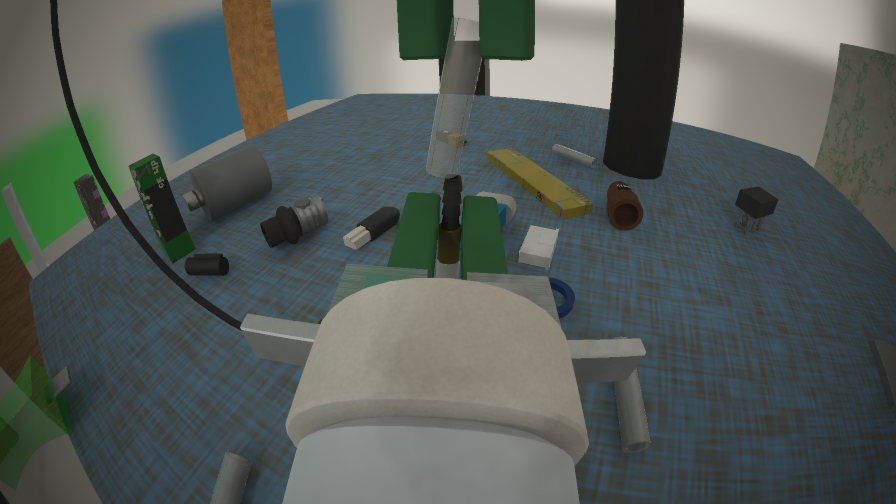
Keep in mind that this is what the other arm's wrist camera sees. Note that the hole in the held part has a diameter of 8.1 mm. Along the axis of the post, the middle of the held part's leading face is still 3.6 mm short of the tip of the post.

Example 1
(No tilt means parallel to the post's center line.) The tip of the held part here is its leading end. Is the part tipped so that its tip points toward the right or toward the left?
Its tip points toward the left.

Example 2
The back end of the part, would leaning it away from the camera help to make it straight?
Yes

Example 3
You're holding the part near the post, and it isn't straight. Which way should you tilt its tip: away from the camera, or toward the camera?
toward

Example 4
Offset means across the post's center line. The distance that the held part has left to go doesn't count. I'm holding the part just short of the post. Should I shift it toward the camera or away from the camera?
I should shift it away from the camera.

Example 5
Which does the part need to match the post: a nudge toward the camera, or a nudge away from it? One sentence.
It needs a nudge away from the camera.

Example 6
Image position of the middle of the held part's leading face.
[441, 171]

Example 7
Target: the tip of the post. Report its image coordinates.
[453, 176]

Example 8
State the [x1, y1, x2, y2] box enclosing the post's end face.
[445, 173, 461, 180]

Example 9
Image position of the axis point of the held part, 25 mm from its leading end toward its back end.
[454, 105]

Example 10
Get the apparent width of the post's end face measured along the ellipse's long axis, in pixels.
16

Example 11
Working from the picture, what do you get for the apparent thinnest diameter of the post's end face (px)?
6

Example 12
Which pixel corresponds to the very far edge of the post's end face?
[453, 173]

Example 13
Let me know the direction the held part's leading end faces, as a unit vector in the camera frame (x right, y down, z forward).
[-0.18, 0.78, 0.60]

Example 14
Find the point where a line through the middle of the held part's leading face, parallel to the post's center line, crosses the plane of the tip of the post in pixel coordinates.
[441, 180]

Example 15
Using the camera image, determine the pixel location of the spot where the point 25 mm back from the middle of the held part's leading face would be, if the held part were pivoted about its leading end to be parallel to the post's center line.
[444, 103]
